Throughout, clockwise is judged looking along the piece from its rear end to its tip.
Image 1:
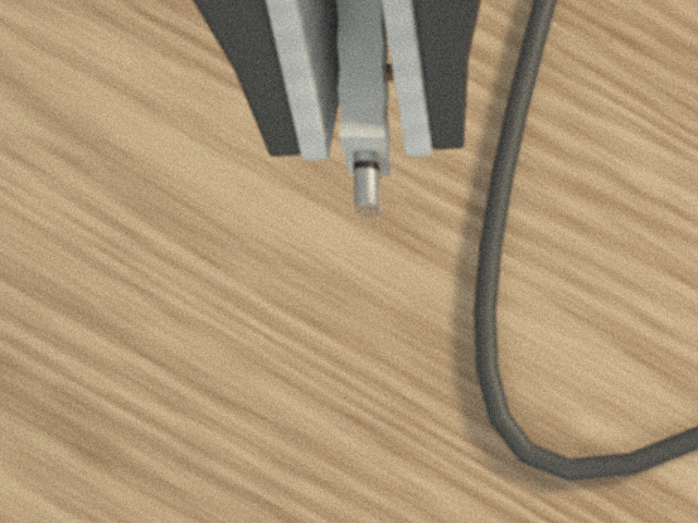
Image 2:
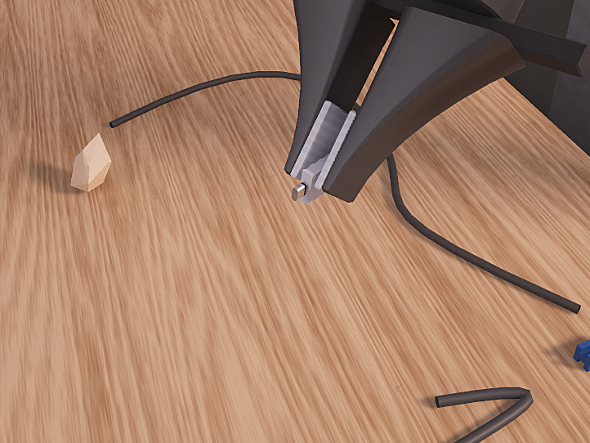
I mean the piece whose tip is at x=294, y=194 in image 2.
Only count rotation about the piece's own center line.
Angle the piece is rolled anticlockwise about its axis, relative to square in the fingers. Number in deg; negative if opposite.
6
